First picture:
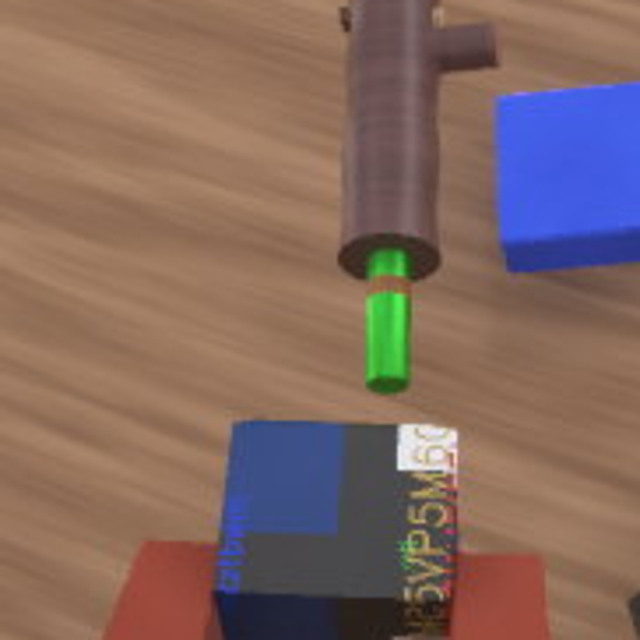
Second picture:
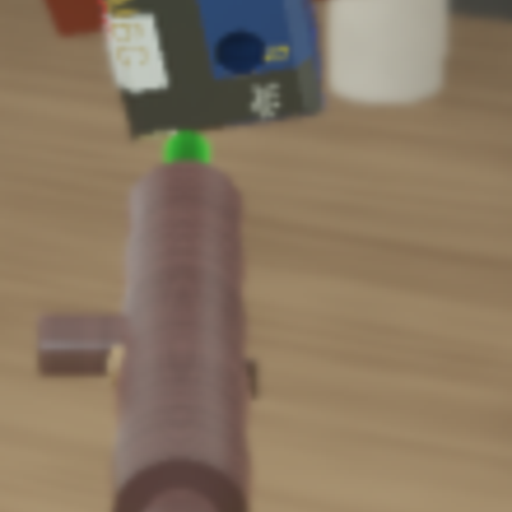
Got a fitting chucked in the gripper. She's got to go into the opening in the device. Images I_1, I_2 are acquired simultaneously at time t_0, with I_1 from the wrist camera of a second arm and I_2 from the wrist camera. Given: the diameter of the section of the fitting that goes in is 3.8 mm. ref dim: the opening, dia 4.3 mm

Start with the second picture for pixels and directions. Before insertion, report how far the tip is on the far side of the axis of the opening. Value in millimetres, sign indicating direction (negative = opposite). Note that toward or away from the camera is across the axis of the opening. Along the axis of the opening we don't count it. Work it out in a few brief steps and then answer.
The second picture: tip at (187, 151), opening at (240, 53)
The first picture: tip at (387, 385), opening at (320, 487)
Let g be the gap along the axis, d the offset away from the second picture's camera, and s the offset to the right in the second picture
s ≈ -4.4 mm
In the second picture it looks 8.0 mm out along the axis: 0.51 g + 0.86 d + 0.02 s = 8.0
In the first picture it looks 9.2 mm out along the axis: 0.85 g - 0.51 d - 0.16 s = 9.2
Solving: g = 11.5 mm, d = 2.6 mm
Final answer: 2.6
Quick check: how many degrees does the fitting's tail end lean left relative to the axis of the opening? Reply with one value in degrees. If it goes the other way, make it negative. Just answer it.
0
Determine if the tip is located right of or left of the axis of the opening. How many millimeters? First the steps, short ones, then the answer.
Tip at (187, 151), opening at (240, 53)
Gap along the axis ≈ 11.5 mm
Pushed straight in, it lands at (189, 78)
Its miss has a component of 51.0 px left
Scale that way ≈ 11.71 px/mm
Offset = 51.0 / 11.71 = 4.4 mm
Final answer: Left, 4.4 mm
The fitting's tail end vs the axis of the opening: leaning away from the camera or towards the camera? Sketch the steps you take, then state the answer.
If it were straight, the fitting would be seen about 33° from end-on
It's seen about 23° from end-on
Its tail end leans 33 - 23 = 10° towards the camera, so its tip points away from the camera
Final answer: Towards
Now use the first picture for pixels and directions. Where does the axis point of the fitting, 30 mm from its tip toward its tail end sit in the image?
(392, 92)
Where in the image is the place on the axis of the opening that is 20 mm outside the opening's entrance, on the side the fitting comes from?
(337, 292)
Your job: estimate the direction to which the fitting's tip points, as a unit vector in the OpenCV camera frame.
[0.03, 0.81, -0.58]
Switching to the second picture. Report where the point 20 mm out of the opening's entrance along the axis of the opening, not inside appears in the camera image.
(241, 183)
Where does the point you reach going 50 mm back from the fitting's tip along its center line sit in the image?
(181, 459)
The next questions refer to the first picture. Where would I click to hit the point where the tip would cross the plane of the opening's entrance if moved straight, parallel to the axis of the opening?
(379, 500)
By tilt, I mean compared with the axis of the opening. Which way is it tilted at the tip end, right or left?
right
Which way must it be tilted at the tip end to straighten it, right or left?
left
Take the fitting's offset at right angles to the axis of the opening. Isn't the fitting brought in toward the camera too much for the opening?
No
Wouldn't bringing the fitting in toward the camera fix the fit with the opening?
Yes
